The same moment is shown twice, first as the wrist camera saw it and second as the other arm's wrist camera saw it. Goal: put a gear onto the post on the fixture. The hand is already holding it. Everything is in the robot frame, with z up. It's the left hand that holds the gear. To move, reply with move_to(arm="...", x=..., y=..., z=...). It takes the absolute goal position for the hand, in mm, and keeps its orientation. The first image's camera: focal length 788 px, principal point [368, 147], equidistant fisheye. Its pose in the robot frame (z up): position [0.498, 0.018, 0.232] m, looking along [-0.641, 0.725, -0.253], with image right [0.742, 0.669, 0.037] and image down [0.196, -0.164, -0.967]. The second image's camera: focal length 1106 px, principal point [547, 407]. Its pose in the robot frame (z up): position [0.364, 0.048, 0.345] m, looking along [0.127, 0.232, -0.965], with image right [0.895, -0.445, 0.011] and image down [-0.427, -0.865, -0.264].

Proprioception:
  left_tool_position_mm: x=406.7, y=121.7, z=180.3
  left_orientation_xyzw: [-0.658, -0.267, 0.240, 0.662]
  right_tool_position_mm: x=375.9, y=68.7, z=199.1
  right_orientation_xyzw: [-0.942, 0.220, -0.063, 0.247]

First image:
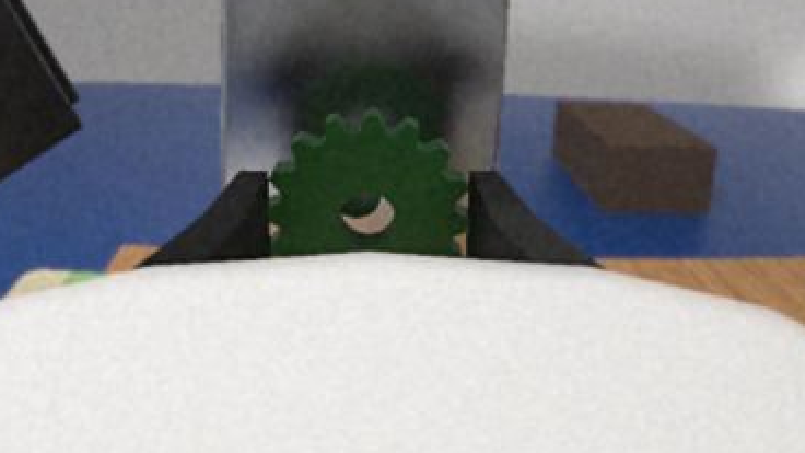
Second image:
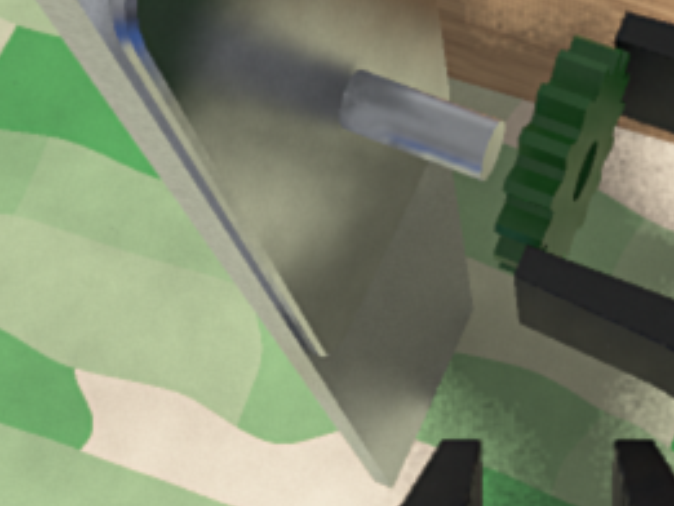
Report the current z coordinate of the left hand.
180.3 mm

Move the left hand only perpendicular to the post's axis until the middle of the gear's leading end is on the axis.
move_to(arm="left", x=404.9, y=120.1, z=180.3)

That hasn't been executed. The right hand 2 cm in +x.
move_to(arm="right", x=395.9, y=68.7, z=199.1)
